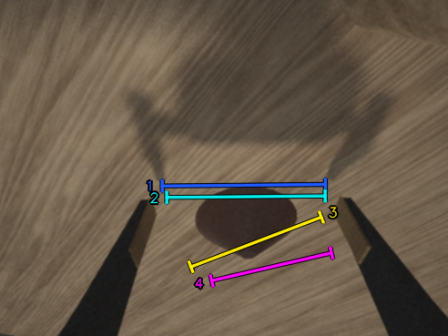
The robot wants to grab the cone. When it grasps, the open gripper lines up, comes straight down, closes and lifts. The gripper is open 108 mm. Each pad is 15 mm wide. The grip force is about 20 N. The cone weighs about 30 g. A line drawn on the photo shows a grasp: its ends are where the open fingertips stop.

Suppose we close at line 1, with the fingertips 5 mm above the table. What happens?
The fingers miss it, and close on air.
